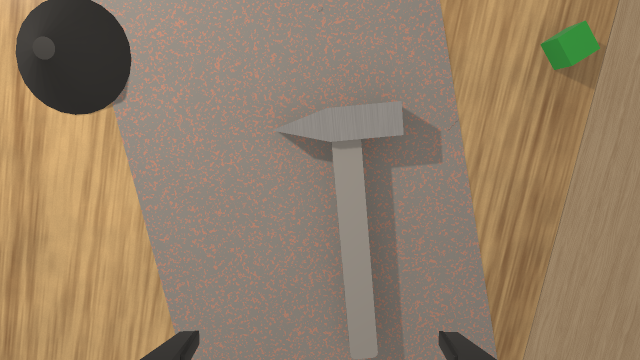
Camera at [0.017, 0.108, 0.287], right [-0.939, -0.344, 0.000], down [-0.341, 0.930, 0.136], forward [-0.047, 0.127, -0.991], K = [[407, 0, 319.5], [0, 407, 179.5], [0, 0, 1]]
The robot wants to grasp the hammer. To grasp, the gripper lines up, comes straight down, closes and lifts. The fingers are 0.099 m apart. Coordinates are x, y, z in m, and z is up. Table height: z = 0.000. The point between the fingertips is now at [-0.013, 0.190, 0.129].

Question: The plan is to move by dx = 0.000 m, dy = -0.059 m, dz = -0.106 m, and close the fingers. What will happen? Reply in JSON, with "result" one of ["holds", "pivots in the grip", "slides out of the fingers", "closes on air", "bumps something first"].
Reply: {"result": "closes on air"}

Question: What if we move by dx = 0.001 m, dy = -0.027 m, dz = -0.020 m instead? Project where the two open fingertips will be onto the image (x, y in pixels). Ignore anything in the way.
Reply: [228, 261] and [446, 262]

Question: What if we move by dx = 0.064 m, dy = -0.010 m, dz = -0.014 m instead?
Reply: [76, 252] and [301, 252]
